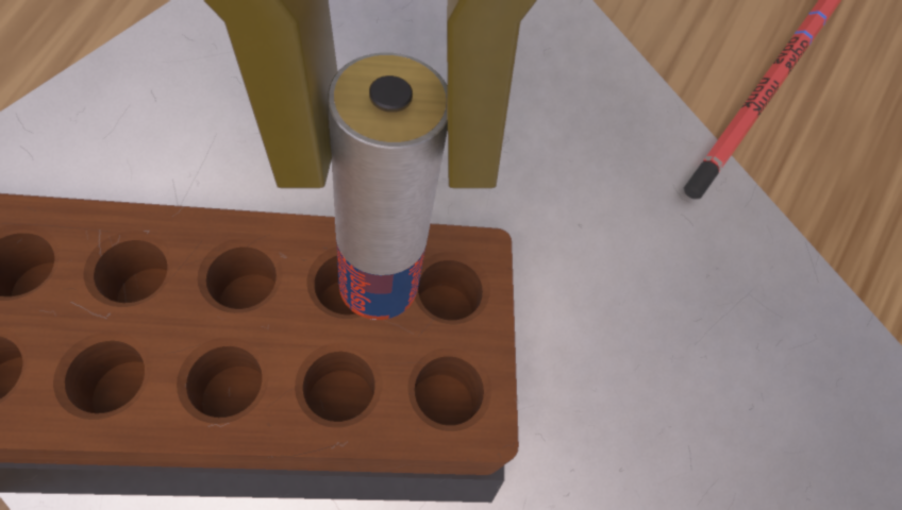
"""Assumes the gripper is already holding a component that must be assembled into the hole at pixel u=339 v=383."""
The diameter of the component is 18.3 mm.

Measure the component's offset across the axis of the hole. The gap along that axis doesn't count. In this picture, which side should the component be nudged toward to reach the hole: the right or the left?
It should be nudged toward the left.

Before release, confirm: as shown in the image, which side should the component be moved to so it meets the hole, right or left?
Left

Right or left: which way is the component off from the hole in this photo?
It's off to the right.

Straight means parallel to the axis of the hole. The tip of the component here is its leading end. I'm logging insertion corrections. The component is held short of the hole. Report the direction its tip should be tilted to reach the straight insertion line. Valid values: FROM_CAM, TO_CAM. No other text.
FROM_CAM

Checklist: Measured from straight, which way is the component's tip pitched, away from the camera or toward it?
The tip is pitched 2° toward the camera.

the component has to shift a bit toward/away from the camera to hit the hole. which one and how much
toward, 14.8 mm

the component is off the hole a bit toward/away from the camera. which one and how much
away, 14.8 mm
